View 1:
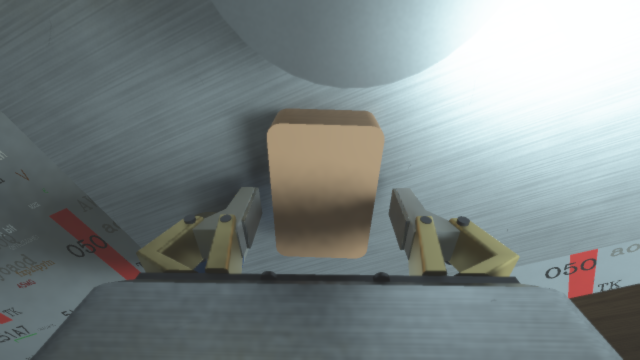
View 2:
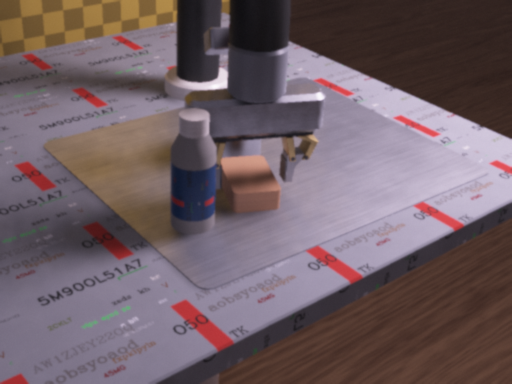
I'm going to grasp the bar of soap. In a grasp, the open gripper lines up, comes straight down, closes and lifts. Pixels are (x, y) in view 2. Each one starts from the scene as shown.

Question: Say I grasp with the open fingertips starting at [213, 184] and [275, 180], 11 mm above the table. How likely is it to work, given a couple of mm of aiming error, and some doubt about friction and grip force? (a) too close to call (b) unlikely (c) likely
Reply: c

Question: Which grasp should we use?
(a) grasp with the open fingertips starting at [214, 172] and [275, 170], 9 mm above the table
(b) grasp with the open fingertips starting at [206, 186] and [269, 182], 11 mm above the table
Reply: (a)

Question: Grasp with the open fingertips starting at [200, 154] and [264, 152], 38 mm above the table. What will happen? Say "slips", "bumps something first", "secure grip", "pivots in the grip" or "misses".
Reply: misses

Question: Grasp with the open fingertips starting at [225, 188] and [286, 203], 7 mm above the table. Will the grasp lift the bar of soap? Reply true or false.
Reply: false

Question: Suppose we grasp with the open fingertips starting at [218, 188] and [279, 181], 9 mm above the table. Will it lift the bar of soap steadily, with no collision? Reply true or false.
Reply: true

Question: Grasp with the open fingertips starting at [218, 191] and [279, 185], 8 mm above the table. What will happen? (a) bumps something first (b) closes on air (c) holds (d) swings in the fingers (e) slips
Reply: c

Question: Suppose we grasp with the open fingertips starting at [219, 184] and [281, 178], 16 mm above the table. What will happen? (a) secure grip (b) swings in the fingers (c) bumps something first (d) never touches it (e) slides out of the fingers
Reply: a

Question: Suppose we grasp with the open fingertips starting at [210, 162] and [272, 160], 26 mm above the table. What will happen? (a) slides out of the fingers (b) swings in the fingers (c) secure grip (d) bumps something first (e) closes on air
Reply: e

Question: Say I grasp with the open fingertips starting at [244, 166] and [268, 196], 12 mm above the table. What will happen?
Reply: A finger hits the solid steel cylinder on the way in.
